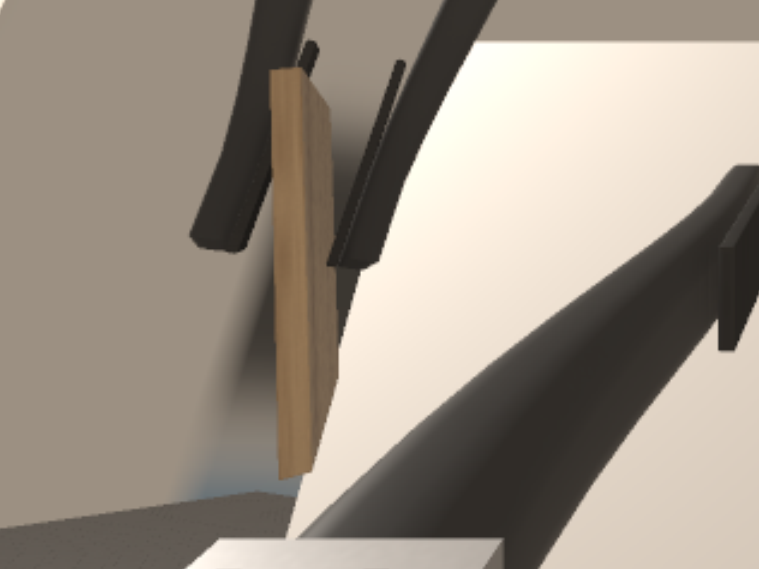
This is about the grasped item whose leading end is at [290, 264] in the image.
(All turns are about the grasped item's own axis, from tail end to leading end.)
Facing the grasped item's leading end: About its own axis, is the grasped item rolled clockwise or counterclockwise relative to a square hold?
counterclockwise
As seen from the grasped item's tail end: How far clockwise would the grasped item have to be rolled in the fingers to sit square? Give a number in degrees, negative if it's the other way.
-19.5
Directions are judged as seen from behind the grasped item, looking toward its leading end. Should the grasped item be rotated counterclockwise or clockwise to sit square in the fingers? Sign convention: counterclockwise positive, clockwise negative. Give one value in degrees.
19.5
